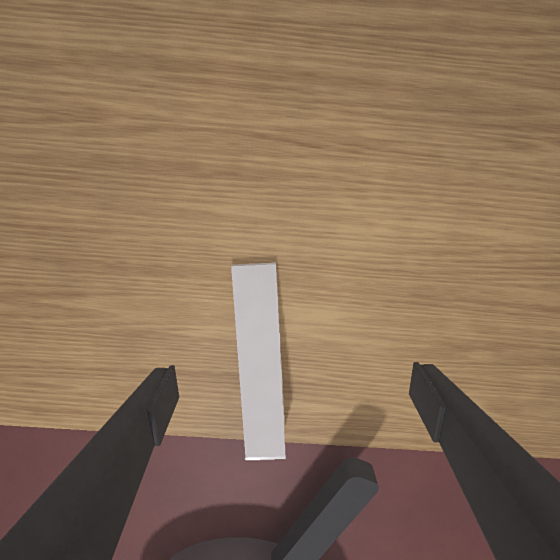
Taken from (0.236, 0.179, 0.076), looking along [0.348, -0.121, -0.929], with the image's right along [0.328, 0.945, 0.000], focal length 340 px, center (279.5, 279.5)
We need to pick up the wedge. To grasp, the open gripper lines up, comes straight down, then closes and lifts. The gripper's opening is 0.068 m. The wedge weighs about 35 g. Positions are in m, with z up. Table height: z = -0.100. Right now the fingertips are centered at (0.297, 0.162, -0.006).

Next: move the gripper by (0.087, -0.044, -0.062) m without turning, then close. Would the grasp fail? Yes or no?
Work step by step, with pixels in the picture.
Open fingertips: (203, 450) and (323, 449)
Their height above the table: 0.032 m
Way in: clear.
Between the pads: nothing. They close 0.009 m short of it.
Answer: Yes

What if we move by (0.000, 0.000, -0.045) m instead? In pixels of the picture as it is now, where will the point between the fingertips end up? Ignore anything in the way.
(289, 309)

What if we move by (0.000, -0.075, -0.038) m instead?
(121, 369)

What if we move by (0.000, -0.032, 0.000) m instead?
(192, 408)

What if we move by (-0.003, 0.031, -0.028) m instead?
(371, 298)
